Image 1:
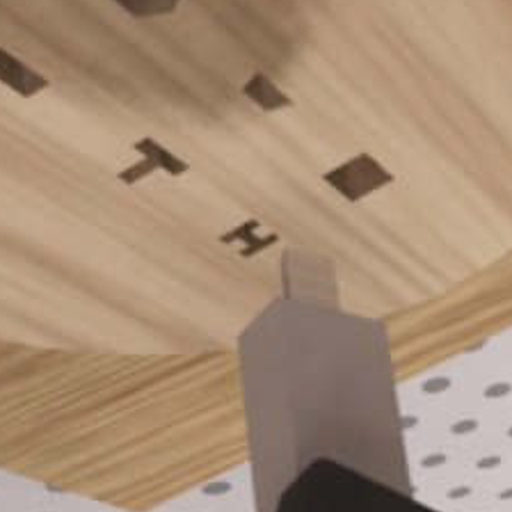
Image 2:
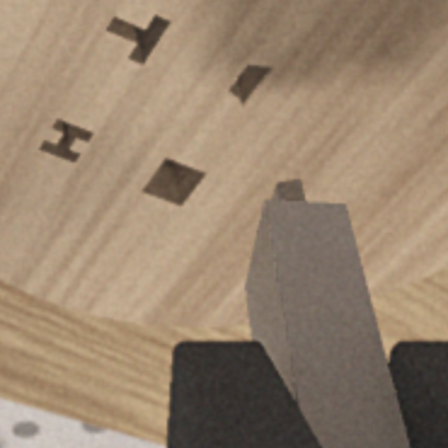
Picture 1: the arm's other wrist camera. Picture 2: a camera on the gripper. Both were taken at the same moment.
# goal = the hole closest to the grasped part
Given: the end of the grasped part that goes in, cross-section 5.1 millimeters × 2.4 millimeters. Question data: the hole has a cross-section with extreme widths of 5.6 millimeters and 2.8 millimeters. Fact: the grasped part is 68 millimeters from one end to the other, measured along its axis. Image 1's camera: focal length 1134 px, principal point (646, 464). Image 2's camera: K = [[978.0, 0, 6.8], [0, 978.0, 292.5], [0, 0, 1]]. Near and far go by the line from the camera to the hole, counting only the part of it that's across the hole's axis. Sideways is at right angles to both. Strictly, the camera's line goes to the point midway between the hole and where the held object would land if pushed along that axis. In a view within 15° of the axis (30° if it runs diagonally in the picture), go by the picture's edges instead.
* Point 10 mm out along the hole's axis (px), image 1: (282, 169)
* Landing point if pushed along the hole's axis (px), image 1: (265, 95)
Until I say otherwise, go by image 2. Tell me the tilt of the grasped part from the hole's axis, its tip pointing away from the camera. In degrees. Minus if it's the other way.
4
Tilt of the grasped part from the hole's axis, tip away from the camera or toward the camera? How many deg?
4° away
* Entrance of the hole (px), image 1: (265, 95)
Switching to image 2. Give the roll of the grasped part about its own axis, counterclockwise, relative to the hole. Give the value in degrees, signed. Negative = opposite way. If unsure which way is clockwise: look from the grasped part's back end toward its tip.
25
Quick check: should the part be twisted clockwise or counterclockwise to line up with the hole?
clockwise
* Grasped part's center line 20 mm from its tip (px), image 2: (310, 335)
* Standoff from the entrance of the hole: 21.1 mm
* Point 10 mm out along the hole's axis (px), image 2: (263, 133)
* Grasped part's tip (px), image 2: (283, 196)
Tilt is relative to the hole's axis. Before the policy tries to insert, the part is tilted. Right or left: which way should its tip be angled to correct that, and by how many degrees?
Left, 4 degrees
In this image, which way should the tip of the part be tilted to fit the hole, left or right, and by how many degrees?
Left, 4 degrees
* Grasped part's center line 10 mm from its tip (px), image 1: (314, 347)
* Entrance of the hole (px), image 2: (248, 82)
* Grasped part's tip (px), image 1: (302, 257)
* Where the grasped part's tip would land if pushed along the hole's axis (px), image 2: (248, 82)
